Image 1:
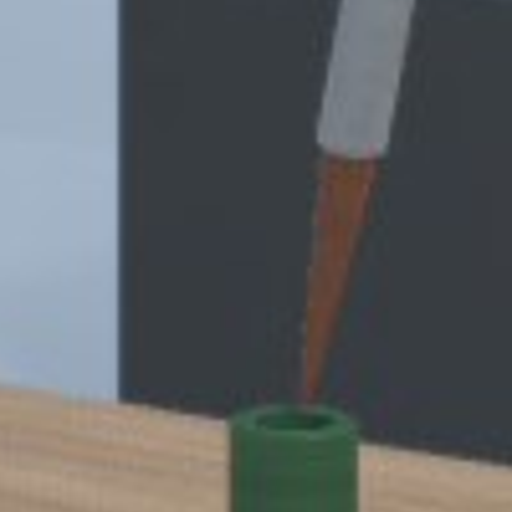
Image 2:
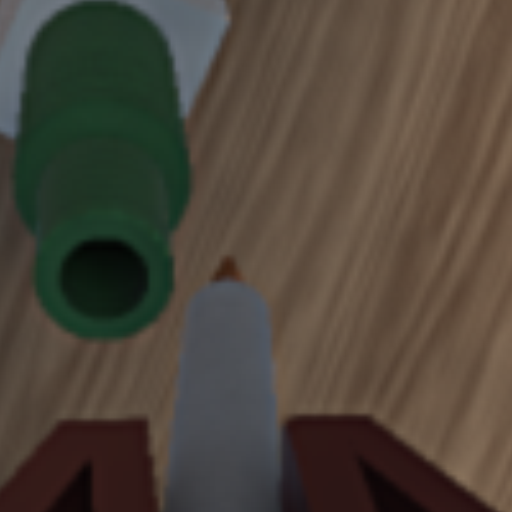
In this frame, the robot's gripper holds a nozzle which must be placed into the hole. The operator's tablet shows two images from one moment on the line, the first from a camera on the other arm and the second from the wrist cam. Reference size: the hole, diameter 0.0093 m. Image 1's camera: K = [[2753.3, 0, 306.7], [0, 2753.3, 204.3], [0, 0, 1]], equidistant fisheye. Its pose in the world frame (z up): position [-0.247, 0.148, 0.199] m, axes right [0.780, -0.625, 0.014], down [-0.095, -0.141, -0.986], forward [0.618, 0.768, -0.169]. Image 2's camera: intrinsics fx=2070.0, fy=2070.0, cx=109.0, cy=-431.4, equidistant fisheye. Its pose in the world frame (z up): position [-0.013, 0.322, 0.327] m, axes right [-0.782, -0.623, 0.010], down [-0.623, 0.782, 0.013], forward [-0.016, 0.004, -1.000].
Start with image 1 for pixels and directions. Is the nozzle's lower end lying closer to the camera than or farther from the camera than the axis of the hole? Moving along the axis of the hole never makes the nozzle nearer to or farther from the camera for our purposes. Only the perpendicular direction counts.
closer
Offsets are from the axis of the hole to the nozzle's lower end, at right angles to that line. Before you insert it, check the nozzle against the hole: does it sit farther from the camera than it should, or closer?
Closer
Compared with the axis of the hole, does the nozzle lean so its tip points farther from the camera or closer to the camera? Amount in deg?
2 deg closer
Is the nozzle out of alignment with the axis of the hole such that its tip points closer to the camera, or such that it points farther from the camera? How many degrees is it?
2 deg closer
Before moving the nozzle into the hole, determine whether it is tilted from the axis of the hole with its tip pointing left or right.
left
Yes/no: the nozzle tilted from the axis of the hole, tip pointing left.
yes
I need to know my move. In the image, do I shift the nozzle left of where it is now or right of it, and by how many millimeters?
Left of it, 1 mm
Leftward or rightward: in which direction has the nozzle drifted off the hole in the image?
Rightward
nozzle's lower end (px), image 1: (304, 399)
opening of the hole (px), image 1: (293, 420)
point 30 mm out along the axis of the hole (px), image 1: (297, 154)
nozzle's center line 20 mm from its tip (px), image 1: (337, 216)
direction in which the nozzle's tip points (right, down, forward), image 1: [-0.18, 0.97, 0.13]
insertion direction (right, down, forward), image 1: [-0.01, 0.99, 0.17]
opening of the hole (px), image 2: (104, 278)
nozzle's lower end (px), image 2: (227, 260)
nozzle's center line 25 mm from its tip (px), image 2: (227, 314)
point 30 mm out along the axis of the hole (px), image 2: (106, 393)
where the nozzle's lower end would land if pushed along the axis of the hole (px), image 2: (224, 242)
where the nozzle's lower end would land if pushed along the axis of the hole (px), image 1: (303, 450)
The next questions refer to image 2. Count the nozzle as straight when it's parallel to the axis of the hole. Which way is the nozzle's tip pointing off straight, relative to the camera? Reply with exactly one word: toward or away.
away
